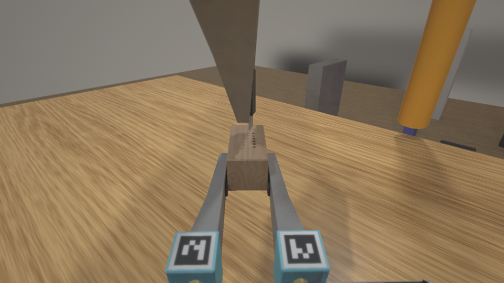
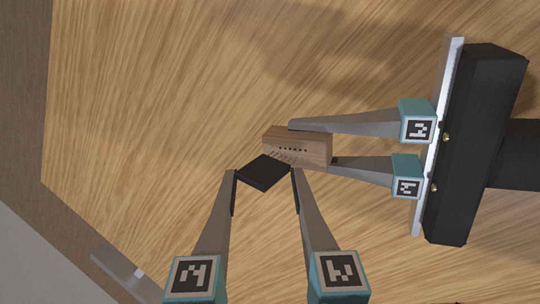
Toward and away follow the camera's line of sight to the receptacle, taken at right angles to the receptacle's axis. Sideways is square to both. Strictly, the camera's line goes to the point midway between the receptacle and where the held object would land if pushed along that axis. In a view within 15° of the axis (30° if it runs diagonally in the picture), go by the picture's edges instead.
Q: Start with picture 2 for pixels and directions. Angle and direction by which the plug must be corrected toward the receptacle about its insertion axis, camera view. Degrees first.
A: 6° counterclockwise
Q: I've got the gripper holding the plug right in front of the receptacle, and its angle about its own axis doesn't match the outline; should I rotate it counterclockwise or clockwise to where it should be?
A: Rotate it 6° counterclockwise.
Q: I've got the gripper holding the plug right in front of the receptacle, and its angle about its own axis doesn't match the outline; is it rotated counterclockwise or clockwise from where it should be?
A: It's rotated 6° clockwise from where it should be.
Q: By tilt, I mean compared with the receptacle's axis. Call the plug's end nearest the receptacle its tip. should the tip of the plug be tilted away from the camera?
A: yes
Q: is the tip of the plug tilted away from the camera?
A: no
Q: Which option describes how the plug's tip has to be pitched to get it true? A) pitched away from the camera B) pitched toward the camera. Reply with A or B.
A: A
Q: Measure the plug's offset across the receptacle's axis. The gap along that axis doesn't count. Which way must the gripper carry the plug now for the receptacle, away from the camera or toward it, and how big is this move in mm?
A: Toward the camera, 3.7 mm.
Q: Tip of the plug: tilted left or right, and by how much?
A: Right by 13°
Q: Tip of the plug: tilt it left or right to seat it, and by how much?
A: Left by 13°
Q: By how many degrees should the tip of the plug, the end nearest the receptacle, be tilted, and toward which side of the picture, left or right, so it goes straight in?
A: 13° to the left
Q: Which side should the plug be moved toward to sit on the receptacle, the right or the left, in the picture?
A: right
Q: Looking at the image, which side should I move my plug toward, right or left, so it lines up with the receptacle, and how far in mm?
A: Right, 2.2 mm
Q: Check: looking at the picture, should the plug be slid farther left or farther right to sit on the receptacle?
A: Farther right
